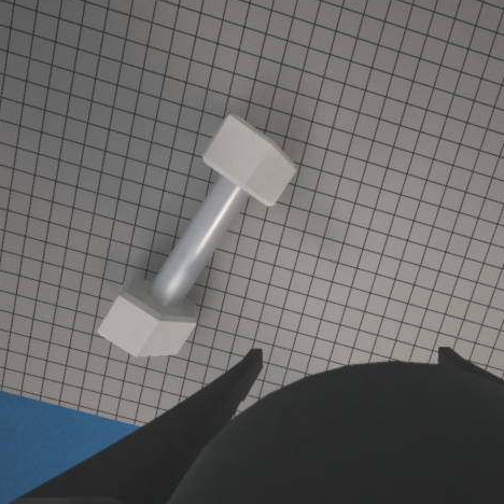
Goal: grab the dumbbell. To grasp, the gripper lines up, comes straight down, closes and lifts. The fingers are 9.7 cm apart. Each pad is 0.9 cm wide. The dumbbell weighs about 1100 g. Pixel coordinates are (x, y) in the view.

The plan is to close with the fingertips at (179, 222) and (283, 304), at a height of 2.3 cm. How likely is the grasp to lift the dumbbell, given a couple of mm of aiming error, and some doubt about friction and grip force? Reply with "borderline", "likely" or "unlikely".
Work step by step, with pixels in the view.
Way in: clear.
The fingers overlap it by 1.5 cm from their tips.
Width at the pads: 2.3 cm
Once gripped, the pads press on it head-on.
Weight: about 1100 g
Center of mass: (199, 242), 0.2 cm horizontally from the middle of where it's gripped
The pads can hold that.
Answer: likely
